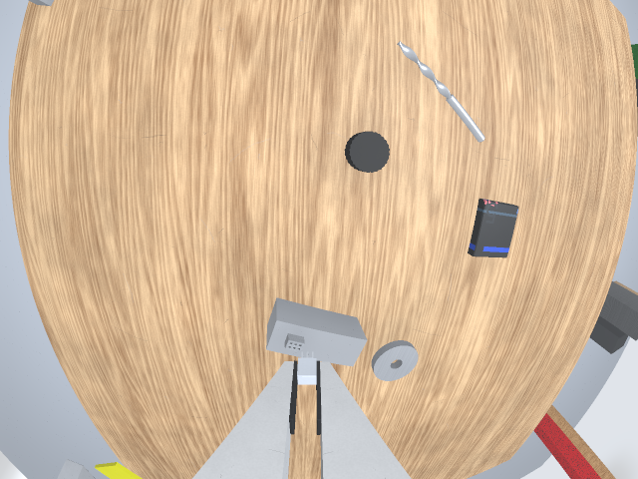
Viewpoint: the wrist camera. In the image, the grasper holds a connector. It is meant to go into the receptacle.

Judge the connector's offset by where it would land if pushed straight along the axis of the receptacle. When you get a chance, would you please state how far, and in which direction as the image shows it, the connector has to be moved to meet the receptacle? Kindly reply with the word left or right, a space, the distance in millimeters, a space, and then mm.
left 6 mm

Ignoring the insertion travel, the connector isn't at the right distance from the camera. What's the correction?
Move it farther from the camera.

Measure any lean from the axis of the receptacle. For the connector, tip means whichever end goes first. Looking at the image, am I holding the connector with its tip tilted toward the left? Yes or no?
No

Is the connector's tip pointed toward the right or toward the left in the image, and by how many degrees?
Toward the right, 7°

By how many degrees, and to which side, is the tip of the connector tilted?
7° to the right
